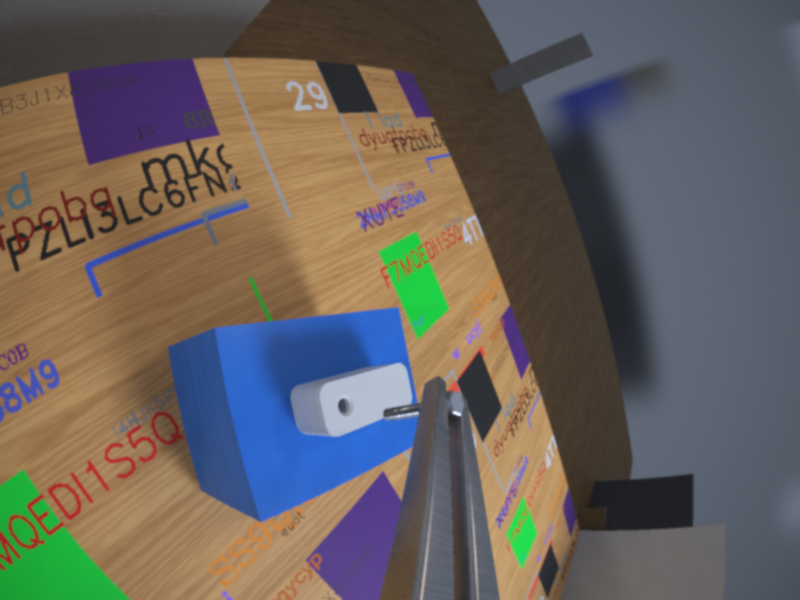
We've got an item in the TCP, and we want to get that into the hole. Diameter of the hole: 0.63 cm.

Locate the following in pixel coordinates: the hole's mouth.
(345, 405)

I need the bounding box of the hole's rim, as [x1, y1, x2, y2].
[339, 398, 351, 413]

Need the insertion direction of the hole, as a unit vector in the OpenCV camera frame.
[-0.77, 0.20, 0.61]

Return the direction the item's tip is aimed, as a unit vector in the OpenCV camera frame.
[-0.75, 0.29, 0.59]

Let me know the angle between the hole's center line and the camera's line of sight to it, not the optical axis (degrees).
41.2

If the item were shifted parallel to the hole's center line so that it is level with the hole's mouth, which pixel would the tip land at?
(354, 414)

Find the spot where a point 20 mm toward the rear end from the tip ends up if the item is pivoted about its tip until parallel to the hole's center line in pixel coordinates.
(429, 413)

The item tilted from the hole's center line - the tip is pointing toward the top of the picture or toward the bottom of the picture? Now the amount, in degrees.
5.6° down

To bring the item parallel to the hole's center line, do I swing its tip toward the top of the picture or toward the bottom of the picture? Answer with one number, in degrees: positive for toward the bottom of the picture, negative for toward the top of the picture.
-5.6

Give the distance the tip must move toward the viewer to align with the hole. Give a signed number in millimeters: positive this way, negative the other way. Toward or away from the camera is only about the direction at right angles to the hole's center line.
4.5

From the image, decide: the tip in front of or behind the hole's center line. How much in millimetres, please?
4.5 mm behind
